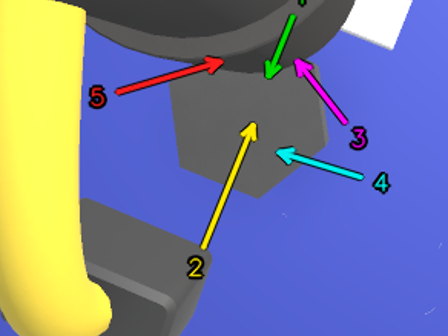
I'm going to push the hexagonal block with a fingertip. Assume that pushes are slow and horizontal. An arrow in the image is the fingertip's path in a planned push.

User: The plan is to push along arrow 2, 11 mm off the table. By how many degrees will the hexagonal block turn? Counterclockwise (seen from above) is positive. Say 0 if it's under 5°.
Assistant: 0

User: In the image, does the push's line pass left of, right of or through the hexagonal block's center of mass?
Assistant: Through it

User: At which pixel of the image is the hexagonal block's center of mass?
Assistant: [254, 113]

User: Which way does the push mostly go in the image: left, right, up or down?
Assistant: up
